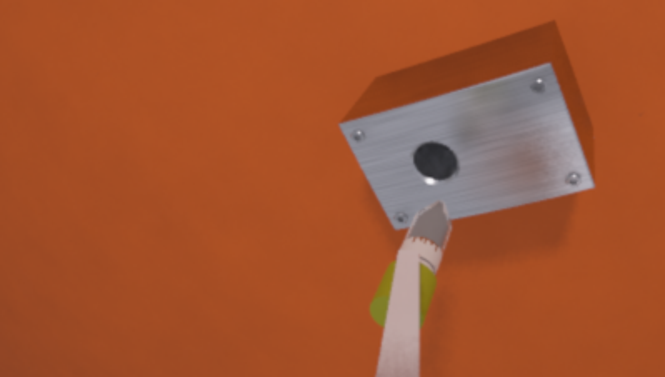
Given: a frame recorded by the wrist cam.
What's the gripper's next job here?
Move the gripped vial 6.3 mm to the left. Then slide it straight in.
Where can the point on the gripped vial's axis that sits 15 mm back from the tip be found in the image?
(428, 235)
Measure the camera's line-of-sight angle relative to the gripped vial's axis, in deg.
39 deg
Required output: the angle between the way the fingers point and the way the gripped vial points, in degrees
13 deg
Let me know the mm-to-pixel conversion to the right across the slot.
3.1
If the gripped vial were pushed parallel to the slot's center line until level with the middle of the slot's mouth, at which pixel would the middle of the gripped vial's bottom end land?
(452, 170)
